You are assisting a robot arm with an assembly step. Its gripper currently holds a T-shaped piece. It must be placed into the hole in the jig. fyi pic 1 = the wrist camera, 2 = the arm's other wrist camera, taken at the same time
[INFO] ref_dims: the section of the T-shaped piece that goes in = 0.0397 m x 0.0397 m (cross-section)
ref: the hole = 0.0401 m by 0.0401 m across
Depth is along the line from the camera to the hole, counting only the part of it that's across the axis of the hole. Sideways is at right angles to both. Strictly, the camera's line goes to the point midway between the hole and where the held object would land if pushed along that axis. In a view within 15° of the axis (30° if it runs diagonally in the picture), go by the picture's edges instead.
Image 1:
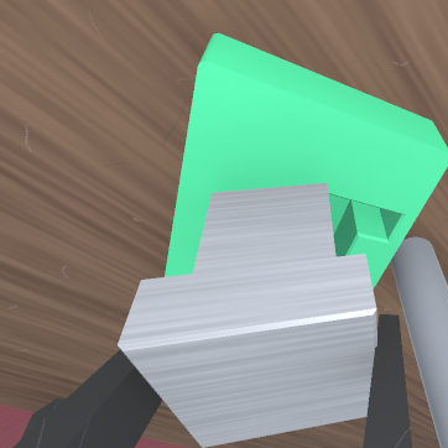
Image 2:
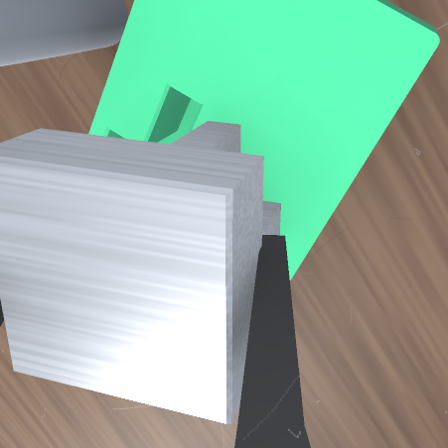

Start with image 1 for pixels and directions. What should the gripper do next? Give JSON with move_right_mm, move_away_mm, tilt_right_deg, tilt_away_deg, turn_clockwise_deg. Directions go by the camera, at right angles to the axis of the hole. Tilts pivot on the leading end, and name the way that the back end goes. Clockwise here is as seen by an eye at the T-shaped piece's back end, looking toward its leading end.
{"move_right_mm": 22.8, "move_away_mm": 7.3, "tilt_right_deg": 0, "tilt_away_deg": 0, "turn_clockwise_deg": 25}
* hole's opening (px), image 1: [339, 240]
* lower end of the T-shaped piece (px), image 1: [281, 229]
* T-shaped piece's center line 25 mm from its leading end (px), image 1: [279, 275]
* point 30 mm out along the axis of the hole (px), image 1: [347, 294]
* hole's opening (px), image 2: [162, 146]
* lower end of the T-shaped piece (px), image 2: [224, 179]
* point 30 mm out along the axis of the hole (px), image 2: [111, 177]
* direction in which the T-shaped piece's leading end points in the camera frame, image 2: [0.24, -0.32, 0.92]
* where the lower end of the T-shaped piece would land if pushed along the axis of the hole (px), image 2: [224, 179]
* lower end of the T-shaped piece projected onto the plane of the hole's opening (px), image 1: [281, 229]
